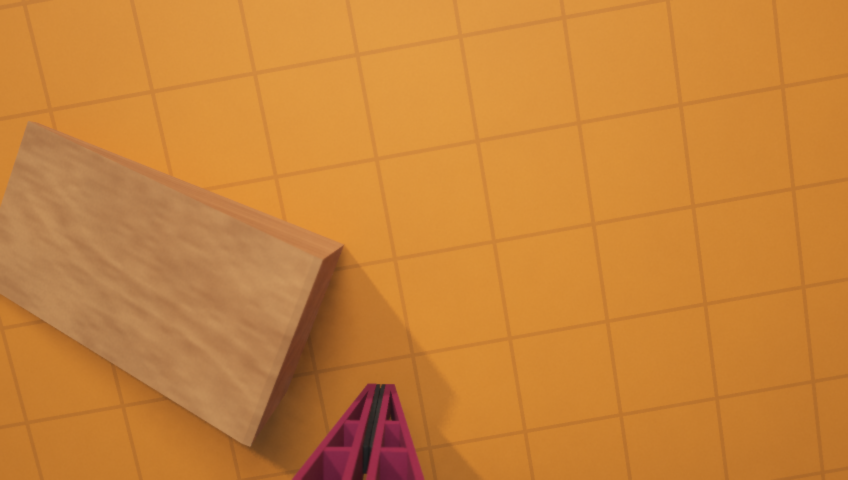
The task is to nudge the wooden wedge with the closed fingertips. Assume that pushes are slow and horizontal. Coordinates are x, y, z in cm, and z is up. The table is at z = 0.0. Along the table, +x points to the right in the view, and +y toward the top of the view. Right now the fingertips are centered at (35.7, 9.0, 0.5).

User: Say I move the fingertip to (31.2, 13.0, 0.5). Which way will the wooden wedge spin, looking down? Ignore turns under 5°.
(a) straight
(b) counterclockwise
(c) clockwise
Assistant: b
